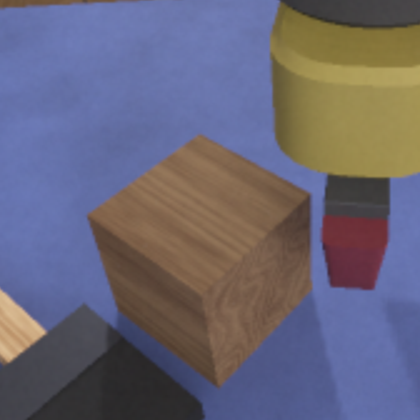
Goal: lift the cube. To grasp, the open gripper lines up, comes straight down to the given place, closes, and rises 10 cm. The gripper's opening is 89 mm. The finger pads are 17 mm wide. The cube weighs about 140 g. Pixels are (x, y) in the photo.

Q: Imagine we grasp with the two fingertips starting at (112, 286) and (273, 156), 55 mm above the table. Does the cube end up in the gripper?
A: Yes
